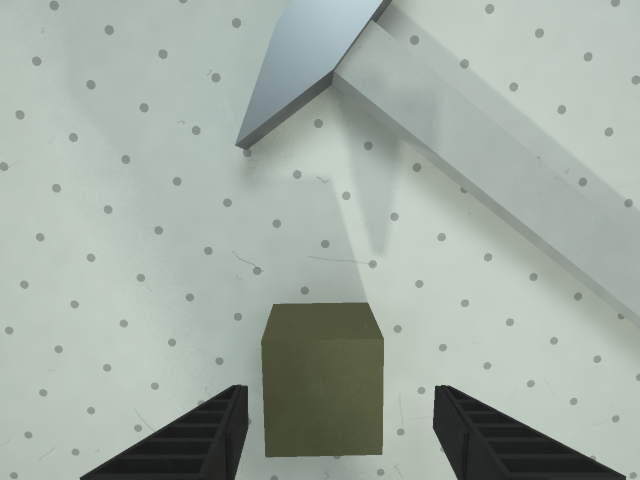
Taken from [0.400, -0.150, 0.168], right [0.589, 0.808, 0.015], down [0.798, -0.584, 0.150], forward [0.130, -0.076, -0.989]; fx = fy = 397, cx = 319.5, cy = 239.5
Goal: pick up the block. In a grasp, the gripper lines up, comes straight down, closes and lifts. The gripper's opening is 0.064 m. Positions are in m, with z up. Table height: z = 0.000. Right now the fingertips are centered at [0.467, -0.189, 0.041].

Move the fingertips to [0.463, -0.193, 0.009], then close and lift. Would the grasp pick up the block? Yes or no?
Yes
